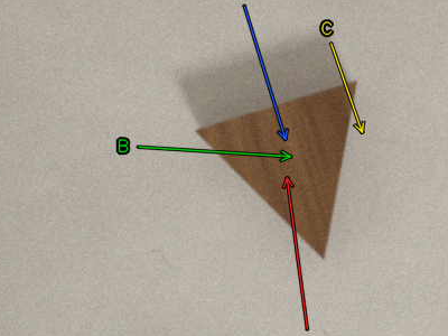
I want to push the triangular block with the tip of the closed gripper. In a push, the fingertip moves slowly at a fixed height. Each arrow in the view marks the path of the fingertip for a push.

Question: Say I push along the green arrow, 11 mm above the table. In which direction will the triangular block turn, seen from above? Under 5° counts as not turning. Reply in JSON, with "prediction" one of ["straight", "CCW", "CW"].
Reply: {"prediction": "CW"}
